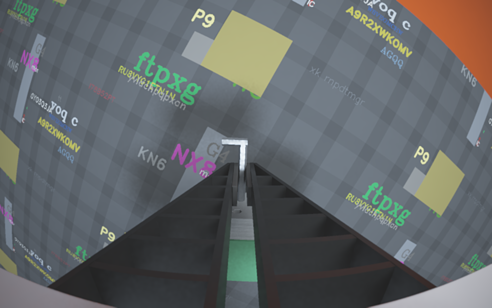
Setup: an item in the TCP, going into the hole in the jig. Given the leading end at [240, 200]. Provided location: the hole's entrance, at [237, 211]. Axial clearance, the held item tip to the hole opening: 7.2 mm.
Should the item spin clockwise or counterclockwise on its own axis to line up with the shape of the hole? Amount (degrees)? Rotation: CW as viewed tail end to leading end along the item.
Unclear from this view: somewhere between 27° clockwise and 29° counterclockwise. A closer look or another angle would help.
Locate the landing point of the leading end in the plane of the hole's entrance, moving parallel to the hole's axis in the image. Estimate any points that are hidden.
[240, 212]
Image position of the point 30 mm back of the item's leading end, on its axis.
[242, 146]
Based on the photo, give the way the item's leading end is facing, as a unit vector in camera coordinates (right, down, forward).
[-0.04, 1.00, 0.06]
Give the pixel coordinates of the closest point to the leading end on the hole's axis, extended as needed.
[237, 199]
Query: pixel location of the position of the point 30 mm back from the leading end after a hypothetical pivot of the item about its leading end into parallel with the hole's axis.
[241, 147]
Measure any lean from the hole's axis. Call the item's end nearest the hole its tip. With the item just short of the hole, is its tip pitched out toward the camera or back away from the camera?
Out toward the camera
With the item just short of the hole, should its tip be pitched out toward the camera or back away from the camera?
Back away from the camera
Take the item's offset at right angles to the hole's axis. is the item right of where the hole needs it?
yes
